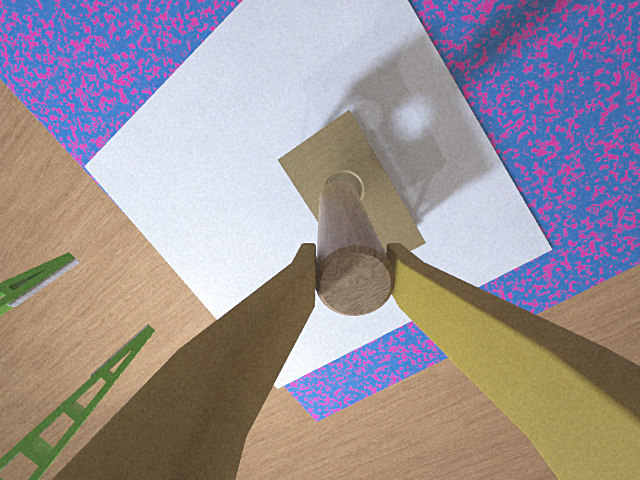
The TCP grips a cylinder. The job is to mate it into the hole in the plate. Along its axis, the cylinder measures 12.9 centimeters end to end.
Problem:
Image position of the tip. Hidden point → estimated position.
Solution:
(338,199)
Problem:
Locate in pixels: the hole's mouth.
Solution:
(343,190)
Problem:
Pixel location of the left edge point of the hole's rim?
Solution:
(326,190)
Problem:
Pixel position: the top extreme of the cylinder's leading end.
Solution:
(339,182)
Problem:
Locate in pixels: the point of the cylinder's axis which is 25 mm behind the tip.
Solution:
(340,207)
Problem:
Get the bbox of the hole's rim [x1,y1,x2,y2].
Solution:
[326, 172, 361, 208]
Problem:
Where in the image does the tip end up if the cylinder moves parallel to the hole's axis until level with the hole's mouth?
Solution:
(341,192)
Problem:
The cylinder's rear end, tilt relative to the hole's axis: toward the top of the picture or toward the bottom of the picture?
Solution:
Down
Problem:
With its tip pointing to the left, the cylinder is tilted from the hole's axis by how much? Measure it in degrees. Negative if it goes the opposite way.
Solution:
7.5
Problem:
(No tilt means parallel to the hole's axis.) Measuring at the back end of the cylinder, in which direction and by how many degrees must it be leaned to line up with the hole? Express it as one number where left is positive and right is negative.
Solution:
+7.5°
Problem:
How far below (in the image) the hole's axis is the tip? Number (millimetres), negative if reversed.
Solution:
1.5
